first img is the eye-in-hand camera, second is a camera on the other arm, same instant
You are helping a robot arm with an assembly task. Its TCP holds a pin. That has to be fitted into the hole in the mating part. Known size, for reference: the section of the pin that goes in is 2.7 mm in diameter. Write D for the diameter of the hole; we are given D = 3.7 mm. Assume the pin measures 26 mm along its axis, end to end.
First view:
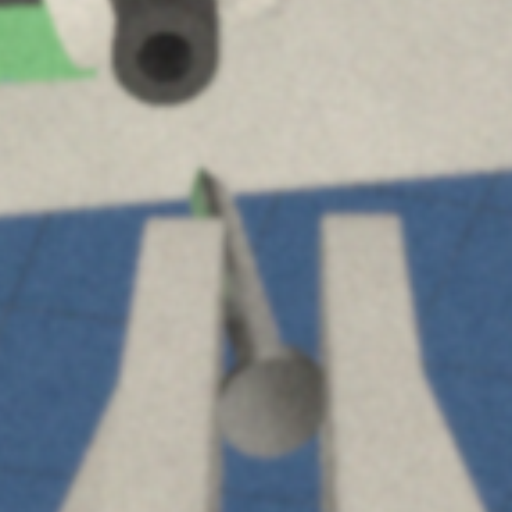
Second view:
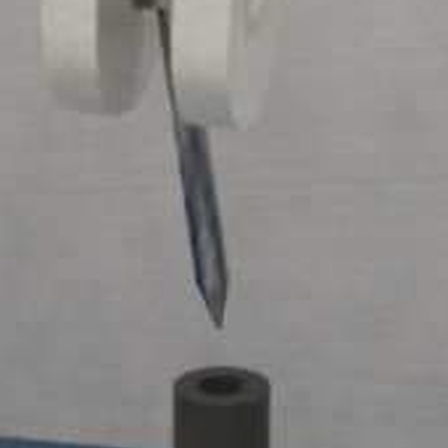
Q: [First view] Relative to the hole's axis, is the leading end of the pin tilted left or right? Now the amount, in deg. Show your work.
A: Leading end at (200, 168)
20 mm back along its center line: (253, 338)
If it were straight, that would be at (200, 346)
The difference has a component of 53.2 px right
At about 18.37 px/mm, that's 53.2 / 18.37 = 2.9 mm
Its back end leans asin(2.9 / 20) = 8° that way, so its leading end points left
=> Left, 8°

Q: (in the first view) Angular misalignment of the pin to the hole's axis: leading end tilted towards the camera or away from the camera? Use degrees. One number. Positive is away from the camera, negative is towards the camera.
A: 1

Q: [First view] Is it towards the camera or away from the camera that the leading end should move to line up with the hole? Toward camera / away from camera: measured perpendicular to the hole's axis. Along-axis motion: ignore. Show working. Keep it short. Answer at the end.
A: The first view: leading end at (200, 168), hole at (165, 57)
The second view: leading end at (219, 328), hole at (221, 385)
Let g be the gap along the axis, d the offset away from the first view's camera, and s the offset to the right in the first view
s ≈ 2.4 mm
In the first view it looks 7.1 mm out along the axis: 0.43 g + 0.9 d - 0.02 s = 7.1
In the second view it looks 4.3 mm out along the axis: 0.92 g + 0.37 d + 0.11 s = 4.3
Solving: g = 1.5 mm, d = 7.2 mm
=> Towards
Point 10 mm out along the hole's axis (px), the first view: (162, 129)
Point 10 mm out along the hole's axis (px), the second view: (223, 252)
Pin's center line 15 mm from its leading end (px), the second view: (192, 139)
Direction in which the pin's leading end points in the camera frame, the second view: [0.12, 0.97, 0.19]
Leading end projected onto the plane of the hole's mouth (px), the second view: (219, 346)
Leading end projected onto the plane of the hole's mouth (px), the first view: (200, 157)
